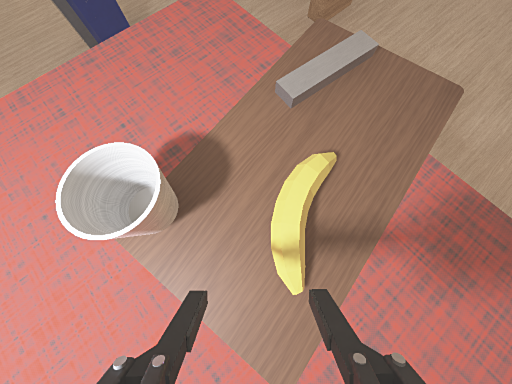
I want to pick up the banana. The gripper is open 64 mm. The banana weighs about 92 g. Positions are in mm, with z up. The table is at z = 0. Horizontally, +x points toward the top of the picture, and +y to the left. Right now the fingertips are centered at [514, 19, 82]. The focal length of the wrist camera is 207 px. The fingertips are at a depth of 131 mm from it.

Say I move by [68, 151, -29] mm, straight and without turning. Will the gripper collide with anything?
Yes.

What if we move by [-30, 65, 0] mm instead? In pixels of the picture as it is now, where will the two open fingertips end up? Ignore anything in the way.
[95, 353] and [202, 352]

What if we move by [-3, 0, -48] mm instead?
[220, 290] and [295, 289]

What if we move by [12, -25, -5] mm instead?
[247, 276] and [342, 274]

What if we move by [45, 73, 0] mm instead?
[108, 226] and [199, 225]
